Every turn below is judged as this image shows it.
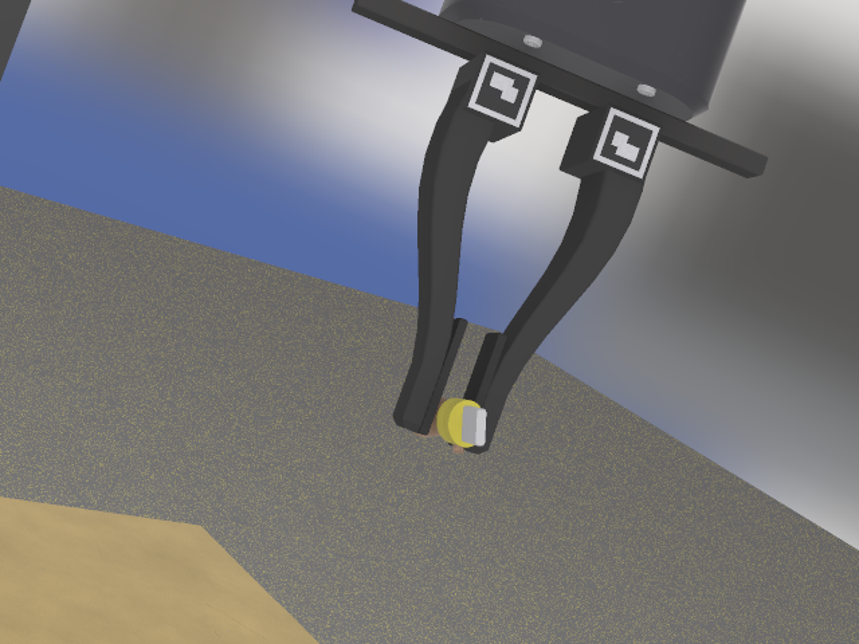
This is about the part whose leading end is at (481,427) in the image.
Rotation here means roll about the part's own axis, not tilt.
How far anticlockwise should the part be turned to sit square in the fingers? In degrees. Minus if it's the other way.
-17
